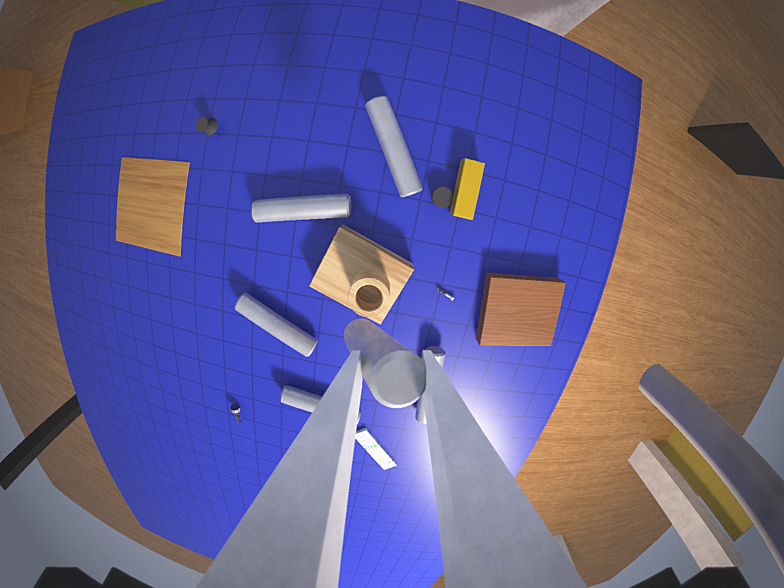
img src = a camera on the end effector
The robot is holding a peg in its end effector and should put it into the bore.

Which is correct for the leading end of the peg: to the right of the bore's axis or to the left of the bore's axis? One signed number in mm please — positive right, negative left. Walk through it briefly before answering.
Tip at (360, 335), bore at (368, 297)
Gap along the axis ≈ 69.5 mm
Pushed straight in, it lands at (367, 299)
Its miss has a component of 0.5 px left
Scale that way ≈ 1.19 px/mm
Offset = 0.5 / 1.19 = 0.4 mm
So: -0.4
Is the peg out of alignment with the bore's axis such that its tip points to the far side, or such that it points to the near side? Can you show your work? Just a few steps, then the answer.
Tip at (360, 335)
50 mm back along its center line: (375, 353)
If it were straight, that would be at (351, 378)
The difference has a component of 25.9 px to the near side
At about 1.7 px/mm, that's 25.9 / 1.7 = 15.2 mm
Its back end leans asin(15.2 / 50) = 18° that way, so its tip points to the far side
So: far side
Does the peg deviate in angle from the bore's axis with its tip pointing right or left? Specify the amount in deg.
left, 11°
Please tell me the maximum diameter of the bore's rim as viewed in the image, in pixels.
27 px
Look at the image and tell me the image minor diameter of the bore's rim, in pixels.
25 px
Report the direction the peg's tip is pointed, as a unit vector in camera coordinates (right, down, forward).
[-0.25, -0.02, 0.97]
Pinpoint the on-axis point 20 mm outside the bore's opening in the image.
(367, 306)
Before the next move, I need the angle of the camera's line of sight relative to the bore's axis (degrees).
19°
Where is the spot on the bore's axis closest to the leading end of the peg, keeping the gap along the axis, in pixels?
(361, 333)
